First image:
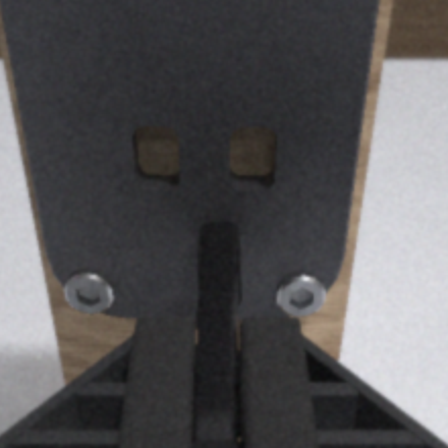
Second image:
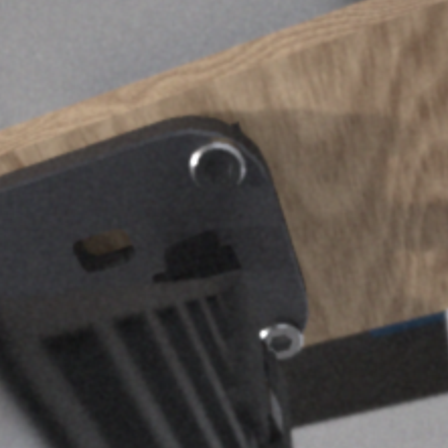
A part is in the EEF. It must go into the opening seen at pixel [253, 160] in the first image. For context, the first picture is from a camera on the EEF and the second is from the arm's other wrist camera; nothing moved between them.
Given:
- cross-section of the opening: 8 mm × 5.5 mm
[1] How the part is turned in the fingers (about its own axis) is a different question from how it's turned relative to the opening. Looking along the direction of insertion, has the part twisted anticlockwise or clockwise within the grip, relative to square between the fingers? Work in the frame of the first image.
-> anticlockwise
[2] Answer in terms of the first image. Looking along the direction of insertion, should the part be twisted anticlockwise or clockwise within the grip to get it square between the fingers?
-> clockwise
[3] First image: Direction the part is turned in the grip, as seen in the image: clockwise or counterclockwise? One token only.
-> counterclockwise
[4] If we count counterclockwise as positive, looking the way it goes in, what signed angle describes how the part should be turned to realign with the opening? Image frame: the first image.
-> -3.3°
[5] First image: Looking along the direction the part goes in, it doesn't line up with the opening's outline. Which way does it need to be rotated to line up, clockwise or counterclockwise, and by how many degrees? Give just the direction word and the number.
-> clockwise 3.3
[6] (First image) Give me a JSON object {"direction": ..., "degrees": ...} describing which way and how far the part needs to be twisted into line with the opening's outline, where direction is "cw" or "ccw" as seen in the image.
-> {"direction": "cw", "degrees": 3.3}
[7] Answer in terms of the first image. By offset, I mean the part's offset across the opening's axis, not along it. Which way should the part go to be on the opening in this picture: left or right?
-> right
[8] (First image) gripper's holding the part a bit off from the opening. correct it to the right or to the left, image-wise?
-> to the right
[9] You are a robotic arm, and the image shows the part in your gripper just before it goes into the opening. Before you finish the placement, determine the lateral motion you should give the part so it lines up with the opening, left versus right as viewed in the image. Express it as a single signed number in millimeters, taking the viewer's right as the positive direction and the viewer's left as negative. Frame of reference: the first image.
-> +4.0 mm
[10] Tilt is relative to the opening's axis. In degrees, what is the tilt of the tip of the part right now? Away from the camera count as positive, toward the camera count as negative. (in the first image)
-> -6.9°
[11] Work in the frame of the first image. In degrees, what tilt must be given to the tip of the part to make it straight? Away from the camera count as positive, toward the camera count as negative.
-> +6.9°
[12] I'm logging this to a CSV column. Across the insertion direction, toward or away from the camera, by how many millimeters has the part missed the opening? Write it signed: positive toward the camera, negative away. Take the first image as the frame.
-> -11.3
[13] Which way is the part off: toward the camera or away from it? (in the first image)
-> Away from the camera, 11.3 mm.
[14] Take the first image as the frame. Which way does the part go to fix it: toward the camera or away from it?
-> Toward the camera, 11.3 mm.
